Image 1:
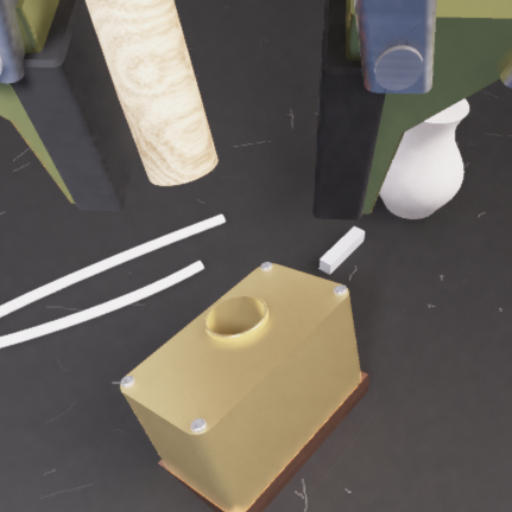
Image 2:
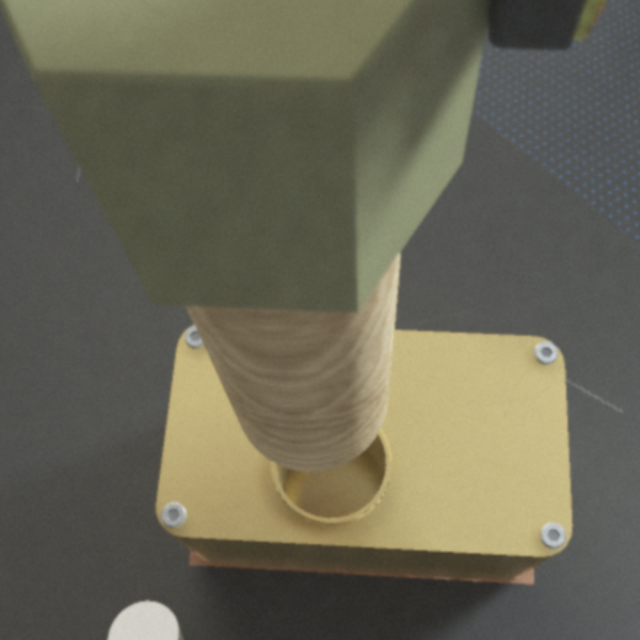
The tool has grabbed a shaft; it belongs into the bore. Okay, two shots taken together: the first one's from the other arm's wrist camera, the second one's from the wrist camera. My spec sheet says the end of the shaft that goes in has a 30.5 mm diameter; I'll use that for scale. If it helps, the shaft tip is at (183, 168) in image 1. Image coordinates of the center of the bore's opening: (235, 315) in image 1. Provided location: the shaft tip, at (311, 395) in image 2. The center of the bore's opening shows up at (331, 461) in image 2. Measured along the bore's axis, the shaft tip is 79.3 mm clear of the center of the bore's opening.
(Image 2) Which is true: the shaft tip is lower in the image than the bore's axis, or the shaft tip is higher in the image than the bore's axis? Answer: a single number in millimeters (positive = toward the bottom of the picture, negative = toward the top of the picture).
4.3

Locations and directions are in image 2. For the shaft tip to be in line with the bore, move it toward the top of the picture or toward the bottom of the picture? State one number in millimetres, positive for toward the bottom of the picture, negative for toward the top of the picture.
-4.3

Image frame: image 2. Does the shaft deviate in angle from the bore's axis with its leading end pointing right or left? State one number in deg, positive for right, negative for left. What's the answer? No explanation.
0

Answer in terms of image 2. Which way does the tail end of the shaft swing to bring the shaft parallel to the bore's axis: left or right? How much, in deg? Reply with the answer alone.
0°

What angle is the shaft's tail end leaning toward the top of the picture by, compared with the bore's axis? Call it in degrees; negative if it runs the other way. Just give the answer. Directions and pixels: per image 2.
1
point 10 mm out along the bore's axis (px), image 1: (230, 300)
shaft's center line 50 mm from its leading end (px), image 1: (141, 39)
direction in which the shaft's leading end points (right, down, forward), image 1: [0.20, 0.72, 0.67]
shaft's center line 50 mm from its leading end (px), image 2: (294, 296)
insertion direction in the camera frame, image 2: [0.02, 0.41, 0.91]
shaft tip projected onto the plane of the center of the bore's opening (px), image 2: (324, 477)
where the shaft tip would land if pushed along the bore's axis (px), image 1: (231, 310)
